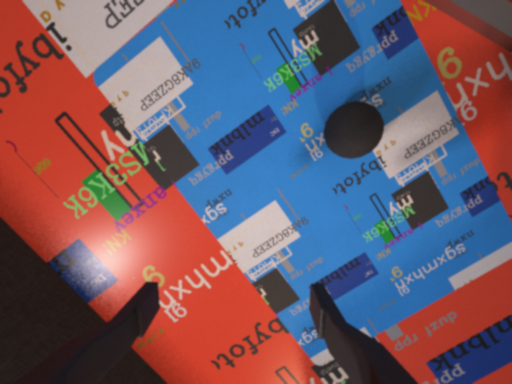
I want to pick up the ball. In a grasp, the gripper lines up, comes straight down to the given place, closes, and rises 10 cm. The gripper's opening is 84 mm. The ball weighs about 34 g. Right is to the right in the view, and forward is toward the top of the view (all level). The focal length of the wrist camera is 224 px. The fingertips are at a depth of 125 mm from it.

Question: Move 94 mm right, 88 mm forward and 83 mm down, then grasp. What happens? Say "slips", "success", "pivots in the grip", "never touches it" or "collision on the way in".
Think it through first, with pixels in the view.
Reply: Open fingertips: (302, 139) and (400, 141)
Their height above the table: 27 mm
Way in: clear.
The fingers overlap it by 20 mm from their tips.
Width at the pads: 46 mm
Once gripped, the pads press on it about 10° from head-on.
Weight: about 34 g
Center of mass: (352, 130), 8 mm horizontally from the middle of where it's gripped
The pads can hold that.
Answer: success

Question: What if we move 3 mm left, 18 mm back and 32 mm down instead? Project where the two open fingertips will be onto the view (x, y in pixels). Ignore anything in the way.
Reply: (176, 288) and (293, 289)

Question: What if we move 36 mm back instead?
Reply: (164, 349) and (306, 350)
